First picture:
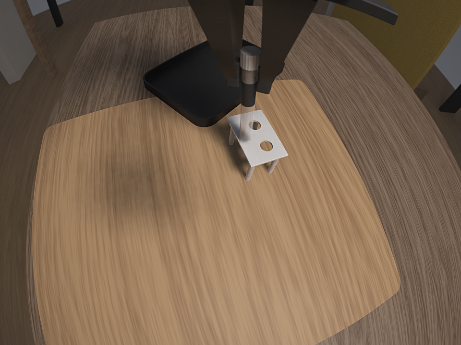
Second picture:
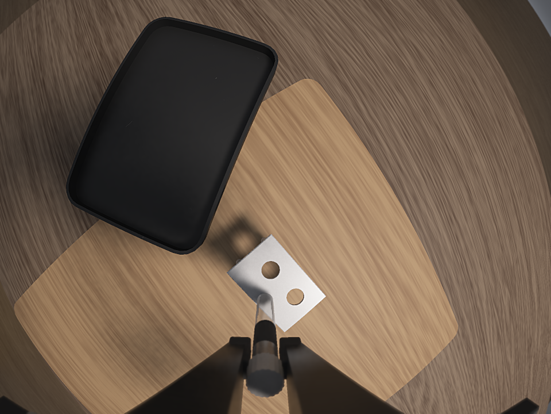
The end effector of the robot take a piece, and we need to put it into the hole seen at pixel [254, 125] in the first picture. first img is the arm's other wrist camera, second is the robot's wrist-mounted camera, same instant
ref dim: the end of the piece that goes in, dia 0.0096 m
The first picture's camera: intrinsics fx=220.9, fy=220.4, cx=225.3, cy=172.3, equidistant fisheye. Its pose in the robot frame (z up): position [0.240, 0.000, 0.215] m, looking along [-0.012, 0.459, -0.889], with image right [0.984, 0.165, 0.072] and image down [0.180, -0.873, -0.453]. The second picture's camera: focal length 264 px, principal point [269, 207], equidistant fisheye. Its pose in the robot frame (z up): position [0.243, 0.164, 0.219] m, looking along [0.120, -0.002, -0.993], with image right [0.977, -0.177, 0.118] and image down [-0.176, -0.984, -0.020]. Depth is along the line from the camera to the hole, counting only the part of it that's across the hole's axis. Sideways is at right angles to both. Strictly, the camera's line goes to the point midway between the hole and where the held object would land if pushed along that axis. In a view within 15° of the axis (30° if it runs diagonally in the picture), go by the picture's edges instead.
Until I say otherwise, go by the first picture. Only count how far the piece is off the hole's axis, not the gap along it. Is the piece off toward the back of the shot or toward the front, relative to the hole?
Toward the front
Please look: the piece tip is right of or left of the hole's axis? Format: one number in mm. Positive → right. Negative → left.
-4.9
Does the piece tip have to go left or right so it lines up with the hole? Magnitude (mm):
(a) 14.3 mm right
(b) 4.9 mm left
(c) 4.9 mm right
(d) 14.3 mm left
c
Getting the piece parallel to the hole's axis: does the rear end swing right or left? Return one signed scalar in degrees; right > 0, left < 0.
5.9
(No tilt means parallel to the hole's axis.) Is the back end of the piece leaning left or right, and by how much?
Left, 5.9°
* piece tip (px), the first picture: [245, 137]
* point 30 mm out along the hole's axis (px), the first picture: [261, 100]
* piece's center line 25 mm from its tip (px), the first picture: [246, 117]
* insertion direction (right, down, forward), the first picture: [-0.07, 0.45, 0.89]
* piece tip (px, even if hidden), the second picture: [265, 300]
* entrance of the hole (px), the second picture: [270, 270]
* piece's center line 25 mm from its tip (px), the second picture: [265, 316]
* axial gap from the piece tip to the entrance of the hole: 1.9 mm
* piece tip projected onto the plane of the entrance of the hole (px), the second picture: [264, 299]
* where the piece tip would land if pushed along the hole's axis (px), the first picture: [245, 138]
